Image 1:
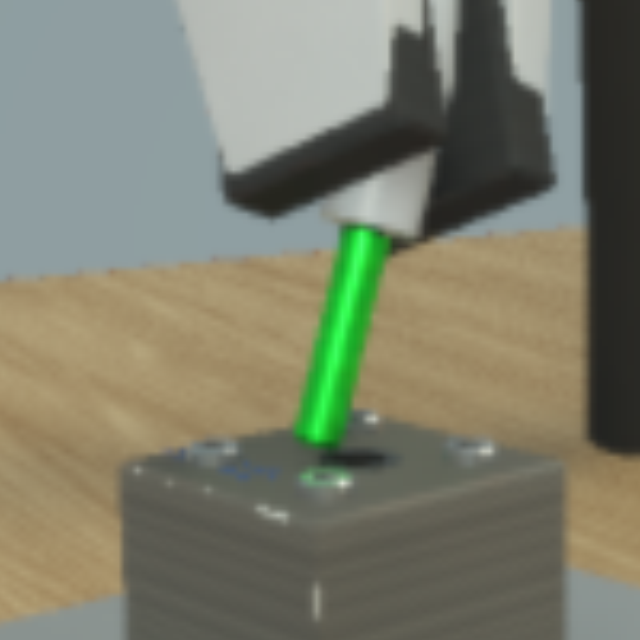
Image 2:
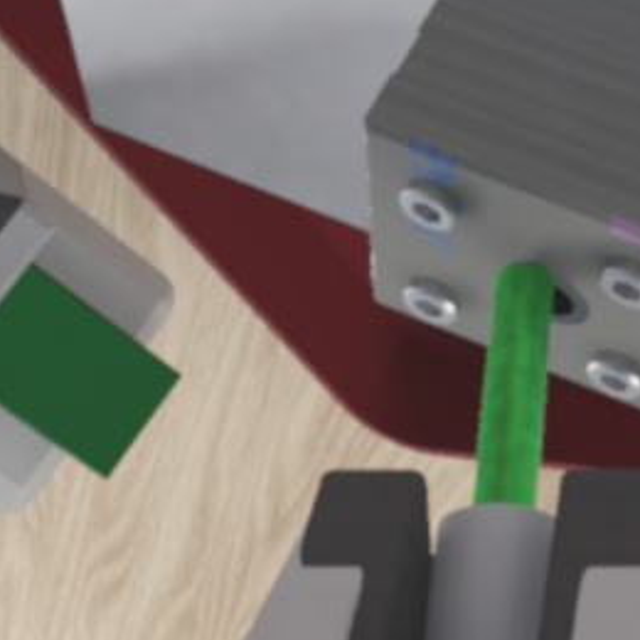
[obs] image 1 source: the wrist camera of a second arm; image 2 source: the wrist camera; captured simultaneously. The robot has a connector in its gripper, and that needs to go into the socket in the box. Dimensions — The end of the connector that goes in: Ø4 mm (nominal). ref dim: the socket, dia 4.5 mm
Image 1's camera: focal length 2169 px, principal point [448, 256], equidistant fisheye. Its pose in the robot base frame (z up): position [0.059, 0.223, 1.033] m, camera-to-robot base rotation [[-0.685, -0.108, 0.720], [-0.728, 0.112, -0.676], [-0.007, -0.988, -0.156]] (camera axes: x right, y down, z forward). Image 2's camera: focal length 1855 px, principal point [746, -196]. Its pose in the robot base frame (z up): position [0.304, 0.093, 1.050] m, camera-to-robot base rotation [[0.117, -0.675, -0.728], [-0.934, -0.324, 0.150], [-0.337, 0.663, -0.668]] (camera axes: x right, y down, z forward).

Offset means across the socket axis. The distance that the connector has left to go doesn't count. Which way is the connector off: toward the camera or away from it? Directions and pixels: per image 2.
Toward the camera, 3.3 mm.
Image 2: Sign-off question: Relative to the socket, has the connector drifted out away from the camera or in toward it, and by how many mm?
In toward the camera, 3.3 mm
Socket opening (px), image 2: [545, 296]
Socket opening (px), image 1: [358, 459]
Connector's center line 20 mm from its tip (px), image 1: [373, 203]
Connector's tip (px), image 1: [315, 446]
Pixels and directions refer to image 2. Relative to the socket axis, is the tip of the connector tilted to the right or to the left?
Left
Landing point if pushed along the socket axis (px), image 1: [315, 454]
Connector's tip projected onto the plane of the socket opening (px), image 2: [529, 263]
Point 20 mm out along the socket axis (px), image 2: [415, 562]
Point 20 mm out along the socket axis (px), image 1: [354, 207]
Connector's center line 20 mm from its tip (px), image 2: [498, 563]
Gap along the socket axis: 0.6 mm
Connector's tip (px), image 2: [525, 270]
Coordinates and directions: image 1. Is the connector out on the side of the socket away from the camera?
Yes
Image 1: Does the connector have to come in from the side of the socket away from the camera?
Yes
